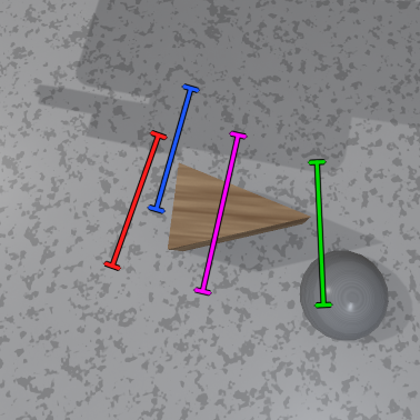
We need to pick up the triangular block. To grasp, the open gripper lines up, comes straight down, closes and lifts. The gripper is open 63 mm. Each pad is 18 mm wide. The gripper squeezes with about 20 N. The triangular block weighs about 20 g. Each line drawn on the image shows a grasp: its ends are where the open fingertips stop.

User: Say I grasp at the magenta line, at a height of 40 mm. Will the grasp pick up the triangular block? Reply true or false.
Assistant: false
